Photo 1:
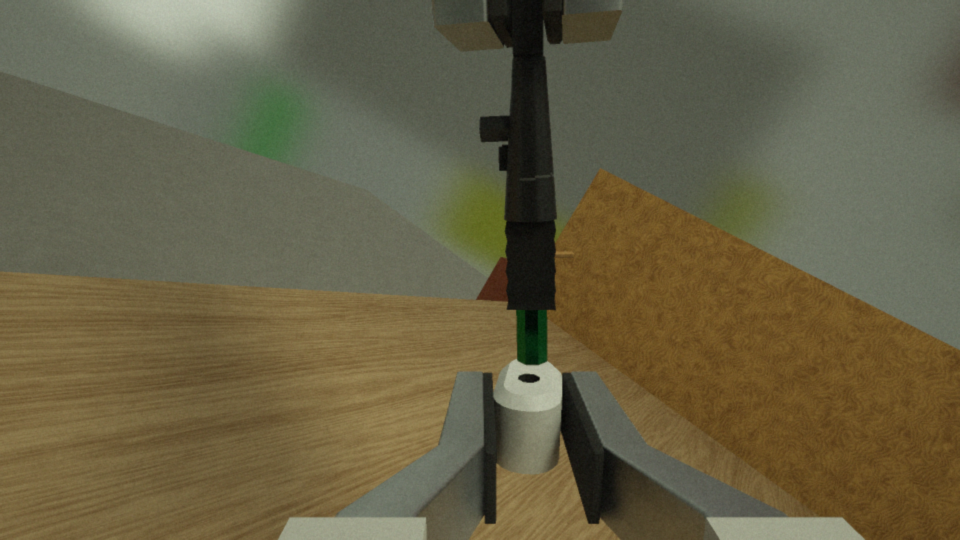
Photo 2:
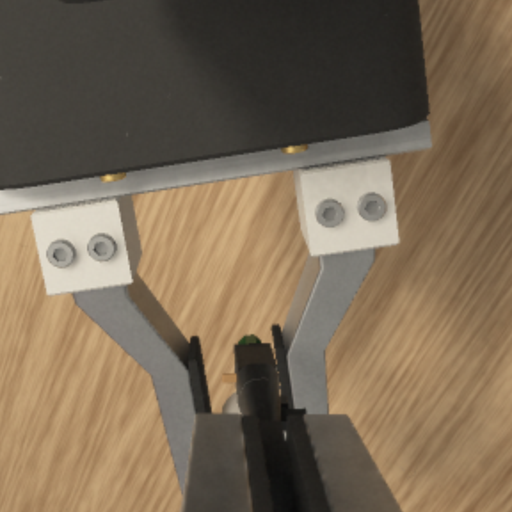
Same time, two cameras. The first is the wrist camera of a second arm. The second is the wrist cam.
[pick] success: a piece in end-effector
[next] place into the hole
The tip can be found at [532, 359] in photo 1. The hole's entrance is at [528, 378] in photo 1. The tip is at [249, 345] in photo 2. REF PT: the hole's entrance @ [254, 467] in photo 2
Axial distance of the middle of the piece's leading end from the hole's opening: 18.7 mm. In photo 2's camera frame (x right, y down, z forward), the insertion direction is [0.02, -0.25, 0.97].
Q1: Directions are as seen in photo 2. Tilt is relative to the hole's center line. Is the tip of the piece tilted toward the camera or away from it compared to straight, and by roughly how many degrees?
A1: Away from the camera, 2°
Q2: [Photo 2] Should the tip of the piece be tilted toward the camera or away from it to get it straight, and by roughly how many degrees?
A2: Toward the camera, 2°
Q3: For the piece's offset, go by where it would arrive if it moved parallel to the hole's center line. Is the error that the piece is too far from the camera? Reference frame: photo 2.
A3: No
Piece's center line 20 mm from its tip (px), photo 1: [530, 213]
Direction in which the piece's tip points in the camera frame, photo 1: [0.04, 0.97, 0.24]
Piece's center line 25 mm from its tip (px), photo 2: [260, 404]
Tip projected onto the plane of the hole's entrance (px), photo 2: [246, 308]
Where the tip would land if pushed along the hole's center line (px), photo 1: [529, 480]
